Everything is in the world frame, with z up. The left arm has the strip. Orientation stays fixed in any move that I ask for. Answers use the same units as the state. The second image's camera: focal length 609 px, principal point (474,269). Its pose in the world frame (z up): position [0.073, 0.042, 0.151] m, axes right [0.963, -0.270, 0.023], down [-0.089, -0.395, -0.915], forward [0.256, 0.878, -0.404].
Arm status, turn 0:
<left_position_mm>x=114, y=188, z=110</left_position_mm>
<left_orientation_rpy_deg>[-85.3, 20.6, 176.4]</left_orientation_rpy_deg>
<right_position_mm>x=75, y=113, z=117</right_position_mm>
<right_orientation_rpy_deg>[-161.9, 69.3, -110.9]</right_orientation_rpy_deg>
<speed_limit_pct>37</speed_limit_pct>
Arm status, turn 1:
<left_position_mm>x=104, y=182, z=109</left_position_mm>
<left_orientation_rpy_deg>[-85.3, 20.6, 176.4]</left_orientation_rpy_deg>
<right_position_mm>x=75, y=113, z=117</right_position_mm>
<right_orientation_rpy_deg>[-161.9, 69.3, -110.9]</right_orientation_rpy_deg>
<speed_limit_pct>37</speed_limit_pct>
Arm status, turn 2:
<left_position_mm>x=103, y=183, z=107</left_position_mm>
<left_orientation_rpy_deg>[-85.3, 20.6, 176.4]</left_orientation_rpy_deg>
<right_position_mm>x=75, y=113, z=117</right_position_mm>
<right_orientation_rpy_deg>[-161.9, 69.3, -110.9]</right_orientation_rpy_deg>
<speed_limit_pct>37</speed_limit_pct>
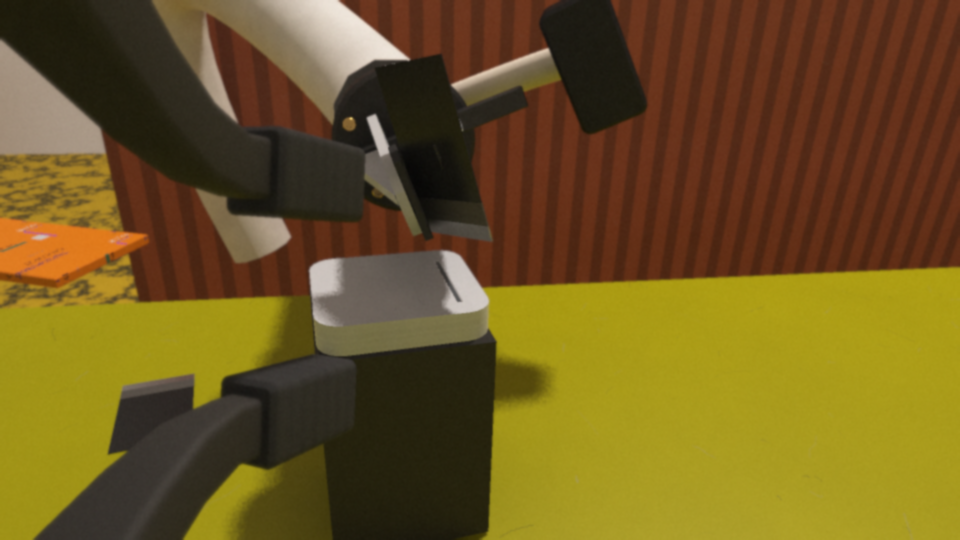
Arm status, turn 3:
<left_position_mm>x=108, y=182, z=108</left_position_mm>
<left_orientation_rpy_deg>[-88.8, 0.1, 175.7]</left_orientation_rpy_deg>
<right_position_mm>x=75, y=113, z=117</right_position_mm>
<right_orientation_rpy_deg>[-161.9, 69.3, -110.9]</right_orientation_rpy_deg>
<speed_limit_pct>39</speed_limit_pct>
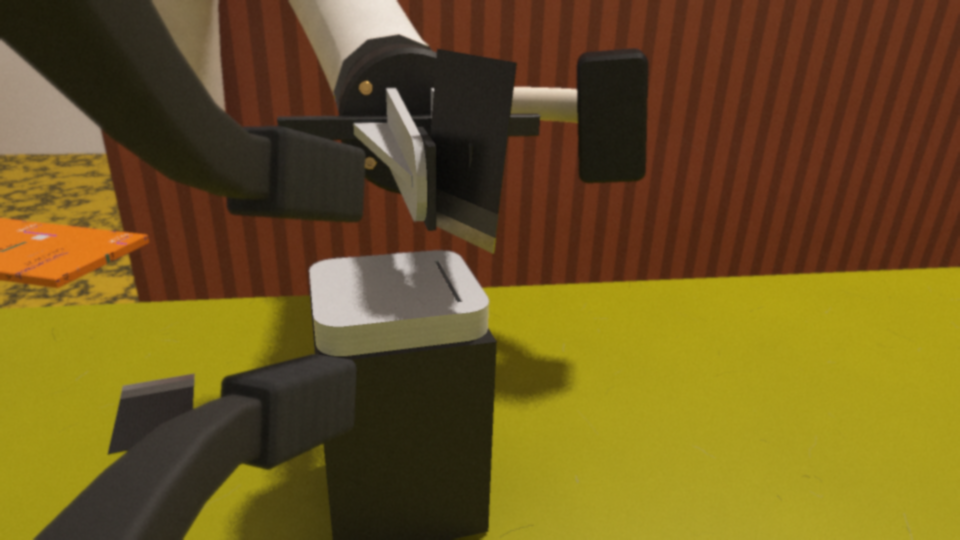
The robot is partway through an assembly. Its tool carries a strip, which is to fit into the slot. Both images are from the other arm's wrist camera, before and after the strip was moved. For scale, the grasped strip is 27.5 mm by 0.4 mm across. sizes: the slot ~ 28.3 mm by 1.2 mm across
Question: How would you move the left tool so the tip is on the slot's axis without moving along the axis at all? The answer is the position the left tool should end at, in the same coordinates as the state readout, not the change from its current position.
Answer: x=108, y=192, z=108

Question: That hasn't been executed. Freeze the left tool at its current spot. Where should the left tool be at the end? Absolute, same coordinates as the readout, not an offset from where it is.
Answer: x=108, y=182, z=108
